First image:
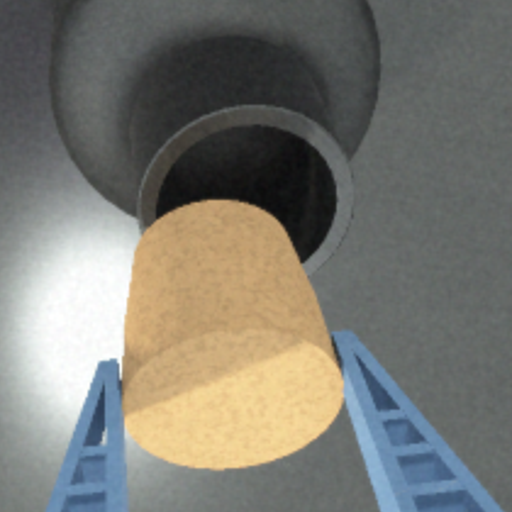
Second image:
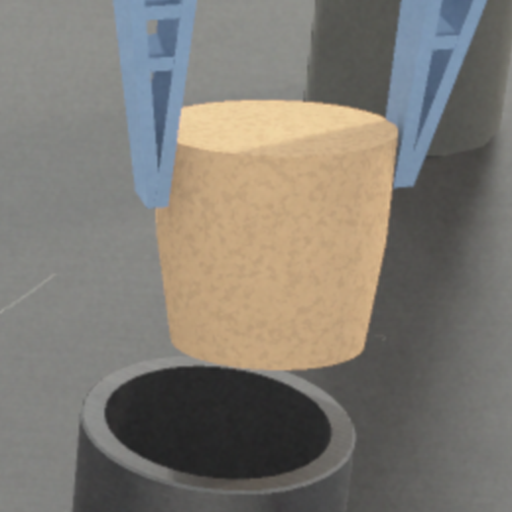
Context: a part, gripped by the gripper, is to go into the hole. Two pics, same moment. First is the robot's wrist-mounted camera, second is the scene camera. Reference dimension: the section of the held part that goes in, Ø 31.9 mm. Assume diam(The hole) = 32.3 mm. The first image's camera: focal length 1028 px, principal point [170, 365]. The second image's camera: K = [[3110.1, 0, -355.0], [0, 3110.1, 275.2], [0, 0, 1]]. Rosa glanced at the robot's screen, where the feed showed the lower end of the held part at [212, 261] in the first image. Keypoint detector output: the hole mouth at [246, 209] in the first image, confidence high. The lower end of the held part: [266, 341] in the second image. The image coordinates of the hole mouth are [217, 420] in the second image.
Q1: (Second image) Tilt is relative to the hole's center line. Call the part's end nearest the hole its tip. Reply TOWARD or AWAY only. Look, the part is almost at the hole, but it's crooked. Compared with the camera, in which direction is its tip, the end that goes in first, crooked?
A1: TOWARD
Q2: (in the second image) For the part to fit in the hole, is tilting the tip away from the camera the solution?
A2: Yes
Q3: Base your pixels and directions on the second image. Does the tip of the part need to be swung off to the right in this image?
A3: No.
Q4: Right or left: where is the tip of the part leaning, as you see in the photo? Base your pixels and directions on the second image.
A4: right
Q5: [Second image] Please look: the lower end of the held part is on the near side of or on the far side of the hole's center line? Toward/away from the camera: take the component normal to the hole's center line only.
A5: far side
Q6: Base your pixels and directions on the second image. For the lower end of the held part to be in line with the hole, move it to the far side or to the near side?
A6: near side
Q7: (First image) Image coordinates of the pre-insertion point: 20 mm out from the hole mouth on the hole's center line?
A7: [262, 270]
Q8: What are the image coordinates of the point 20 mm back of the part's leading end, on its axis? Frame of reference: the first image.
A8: [224, 348]
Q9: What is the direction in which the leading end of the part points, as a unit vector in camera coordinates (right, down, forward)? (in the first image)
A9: [-0.07, -0.76, 0.65]
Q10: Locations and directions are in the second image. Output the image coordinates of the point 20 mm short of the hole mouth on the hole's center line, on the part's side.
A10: [230, 297]
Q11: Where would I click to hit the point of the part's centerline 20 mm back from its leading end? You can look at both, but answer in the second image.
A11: [271, 205]
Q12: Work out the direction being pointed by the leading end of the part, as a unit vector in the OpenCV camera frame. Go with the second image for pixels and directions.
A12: [0.02, 0.96, 0.28]
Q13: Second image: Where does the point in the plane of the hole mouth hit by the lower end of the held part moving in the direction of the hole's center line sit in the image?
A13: [259, 405]
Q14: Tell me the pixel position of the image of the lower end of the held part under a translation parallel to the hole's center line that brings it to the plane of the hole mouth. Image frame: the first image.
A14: [206, 229]
